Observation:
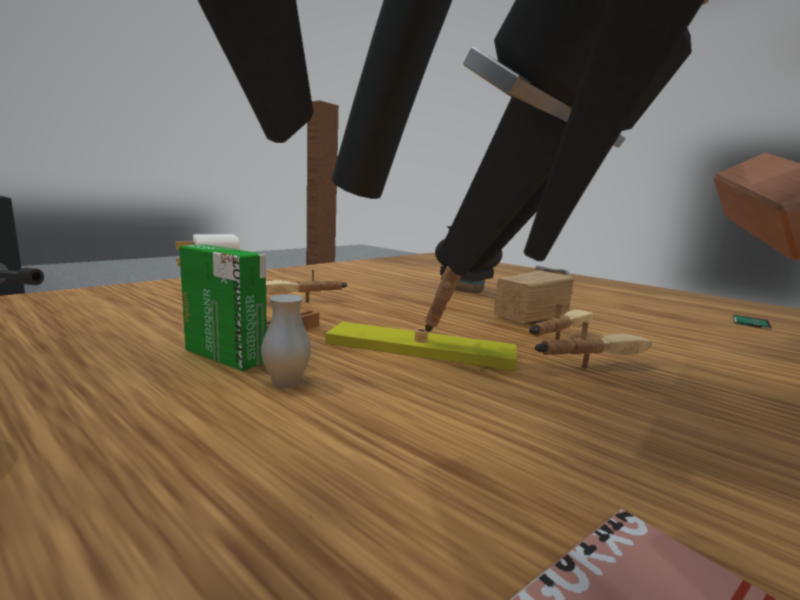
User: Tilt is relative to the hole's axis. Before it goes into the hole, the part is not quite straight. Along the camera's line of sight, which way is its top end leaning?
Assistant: Toward the camera
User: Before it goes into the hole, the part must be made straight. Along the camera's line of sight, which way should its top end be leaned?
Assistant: Away from the camera
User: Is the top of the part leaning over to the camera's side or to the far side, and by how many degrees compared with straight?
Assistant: To the camera's side, 12 degrees.
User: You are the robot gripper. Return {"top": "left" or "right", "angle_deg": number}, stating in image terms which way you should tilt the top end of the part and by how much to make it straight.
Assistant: {"top": "left", "angle_deg": 17}
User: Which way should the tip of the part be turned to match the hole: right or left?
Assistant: Right
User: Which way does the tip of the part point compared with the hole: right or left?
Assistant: Left
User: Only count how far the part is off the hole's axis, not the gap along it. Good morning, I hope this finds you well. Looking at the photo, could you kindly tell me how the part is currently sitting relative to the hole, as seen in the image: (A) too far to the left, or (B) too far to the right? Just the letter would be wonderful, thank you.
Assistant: B
